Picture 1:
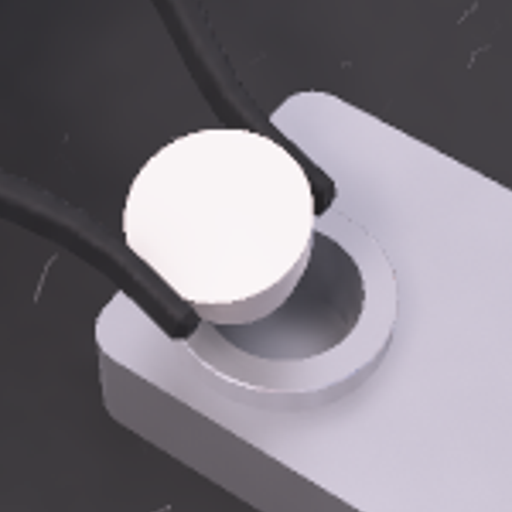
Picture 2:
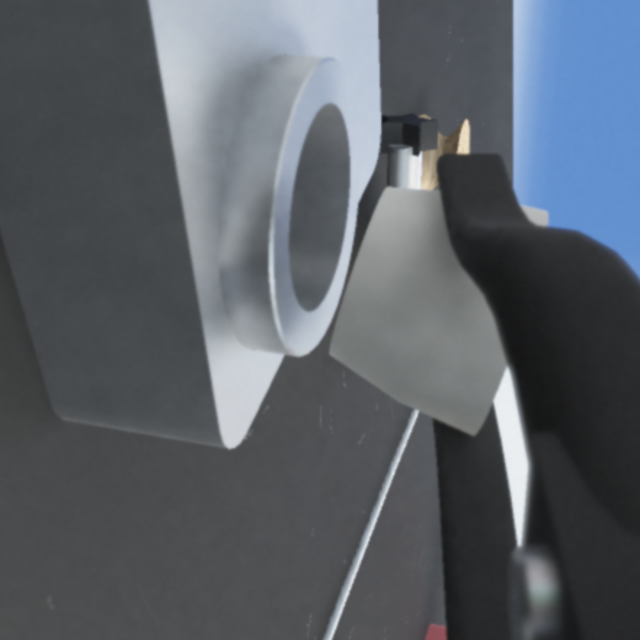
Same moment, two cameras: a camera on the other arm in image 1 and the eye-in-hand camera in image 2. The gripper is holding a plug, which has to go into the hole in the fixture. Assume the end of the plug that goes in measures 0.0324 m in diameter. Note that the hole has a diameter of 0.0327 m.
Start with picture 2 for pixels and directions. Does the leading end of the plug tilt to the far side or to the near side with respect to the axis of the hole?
near side
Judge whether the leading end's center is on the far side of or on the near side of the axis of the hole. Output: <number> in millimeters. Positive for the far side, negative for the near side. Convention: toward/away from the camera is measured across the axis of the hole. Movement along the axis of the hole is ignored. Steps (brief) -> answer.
Picture 2: leading end at (359, 270), hole at (322, 207)
Picture 1: leading end at (234, 261), hole at (283, 290)
Let g be the gap along the axis, d the offset away from picture 2's camera, and s the offset downward in picture 2
s ≈ 8.9 mm
In picture 2 it looks 6.4 mm out along the axis: 0.96 g + 0.27 d - 0.01 s = 6.4
In picture 1 it looks 4.7 mm out along the axis: 0.55 g - 0.75 d - 0.36 s = 4.7
Solving: g = 8.1 mm, d = -4.6 mm
So: -4.6
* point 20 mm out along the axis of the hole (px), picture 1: (288, 232)
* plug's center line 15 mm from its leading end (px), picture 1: (224, 231)
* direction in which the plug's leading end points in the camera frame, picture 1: [0.14, 0.30, 0.94]
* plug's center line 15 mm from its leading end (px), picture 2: (455, 303)
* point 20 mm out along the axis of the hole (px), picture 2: (449, 221)
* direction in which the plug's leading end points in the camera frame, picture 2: [-0.94, -0.32, 0.09]
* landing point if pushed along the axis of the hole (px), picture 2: (307, 264)
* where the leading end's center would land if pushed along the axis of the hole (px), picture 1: (233, 284)
